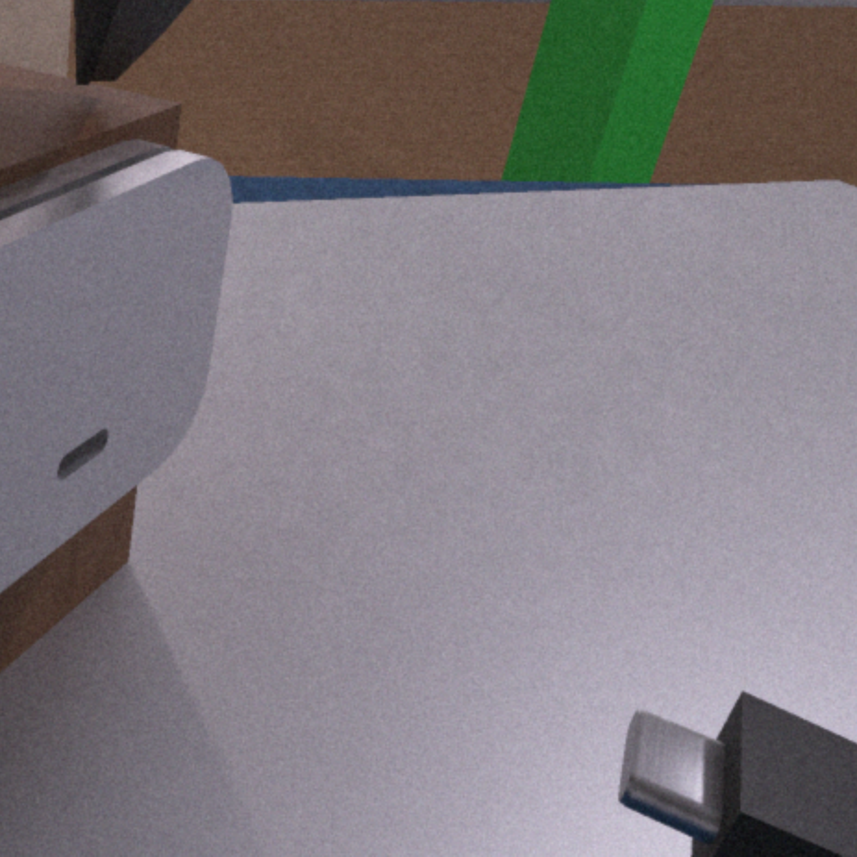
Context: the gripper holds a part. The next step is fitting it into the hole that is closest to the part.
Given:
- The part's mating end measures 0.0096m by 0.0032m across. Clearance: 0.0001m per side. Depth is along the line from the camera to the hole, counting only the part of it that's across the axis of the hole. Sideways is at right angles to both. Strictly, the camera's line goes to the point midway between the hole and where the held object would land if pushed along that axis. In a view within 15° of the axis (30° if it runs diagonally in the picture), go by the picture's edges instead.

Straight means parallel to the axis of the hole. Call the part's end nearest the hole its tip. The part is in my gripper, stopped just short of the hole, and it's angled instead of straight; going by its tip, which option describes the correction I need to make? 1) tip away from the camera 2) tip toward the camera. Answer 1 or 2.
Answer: 1
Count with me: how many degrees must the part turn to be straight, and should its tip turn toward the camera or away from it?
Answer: 6 degrees, away from the camera.
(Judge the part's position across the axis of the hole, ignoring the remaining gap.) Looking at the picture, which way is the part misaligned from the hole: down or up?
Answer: Down
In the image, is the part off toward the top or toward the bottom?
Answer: Bottom
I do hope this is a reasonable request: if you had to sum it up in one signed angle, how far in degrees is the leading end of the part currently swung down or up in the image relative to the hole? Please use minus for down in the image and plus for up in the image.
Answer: -5°
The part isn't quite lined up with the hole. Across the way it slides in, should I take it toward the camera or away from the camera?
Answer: away
